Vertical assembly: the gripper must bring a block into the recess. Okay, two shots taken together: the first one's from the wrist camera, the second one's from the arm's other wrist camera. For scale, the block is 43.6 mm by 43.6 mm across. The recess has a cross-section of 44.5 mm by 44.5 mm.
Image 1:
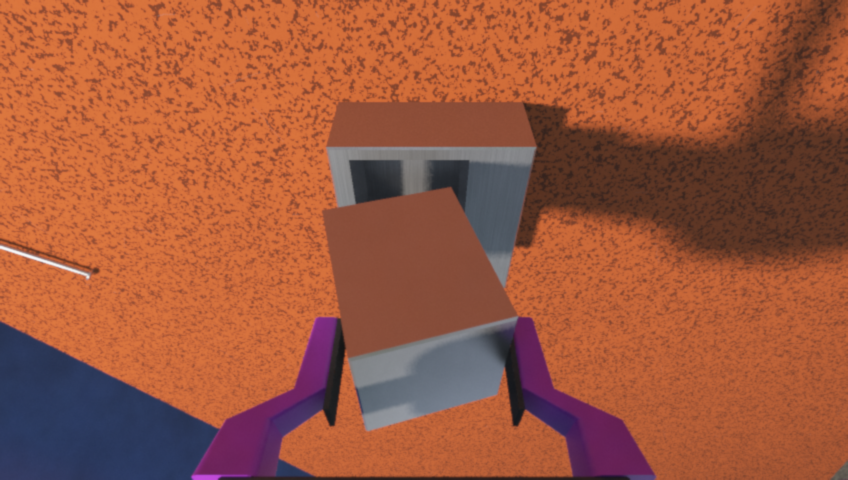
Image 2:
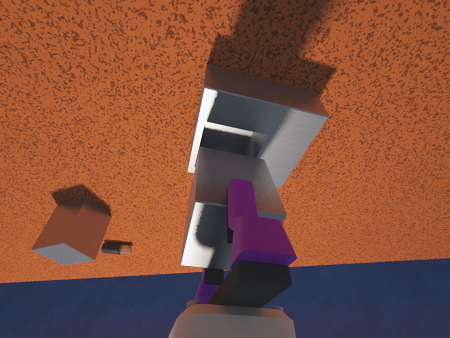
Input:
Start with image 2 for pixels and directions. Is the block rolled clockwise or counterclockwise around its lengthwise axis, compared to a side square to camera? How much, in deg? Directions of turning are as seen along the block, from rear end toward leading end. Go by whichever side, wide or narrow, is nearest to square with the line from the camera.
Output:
18.4° clockwise
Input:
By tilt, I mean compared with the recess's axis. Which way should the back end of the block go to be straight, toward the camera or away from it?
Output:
Away from the camera, by 15.5°.
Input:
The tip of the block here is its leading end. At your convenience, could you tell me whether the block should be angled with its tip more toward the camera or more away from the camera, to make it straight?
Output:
Toward
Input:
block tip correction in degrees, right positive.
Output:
3.2
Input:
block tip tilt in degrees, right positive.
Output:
-3.2
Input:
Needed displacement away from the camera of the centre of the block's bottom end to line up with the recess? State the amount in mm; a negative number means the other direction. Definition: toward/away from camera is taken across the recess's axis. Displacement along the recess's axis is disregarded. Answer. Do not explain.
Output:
-5.9
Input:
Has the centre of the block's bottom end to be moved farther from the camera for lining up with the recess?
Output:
No
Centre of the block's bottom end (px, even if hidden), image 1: (391, 243)
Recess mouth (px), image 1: (410, 205)
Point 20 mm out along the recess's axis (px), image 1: (409, 240)
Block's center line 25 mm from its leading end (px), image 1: (408, 295)
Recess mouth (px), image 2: (228, 152)
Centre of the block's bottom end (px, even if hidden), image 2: (224, 179)
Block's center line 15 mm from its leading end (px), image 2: (225, 192)
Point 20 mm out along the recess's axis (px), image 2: (228, 171)
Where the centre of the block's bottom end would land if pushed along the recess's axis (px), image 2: (224, 157)
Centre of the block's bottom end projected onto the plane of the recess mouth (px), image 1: (394, 202)
